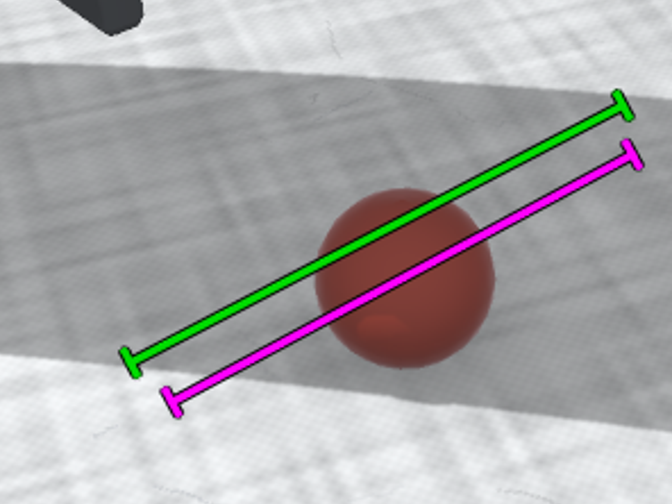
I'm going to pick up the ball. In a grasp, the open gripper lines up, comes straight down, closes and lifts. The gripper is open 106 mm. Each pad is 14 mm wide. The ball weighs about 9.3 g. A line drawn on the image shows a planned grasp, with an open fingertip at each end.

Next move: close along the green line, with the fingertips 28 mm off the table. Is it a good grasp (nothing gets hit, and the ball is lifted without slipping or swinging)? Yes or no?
No
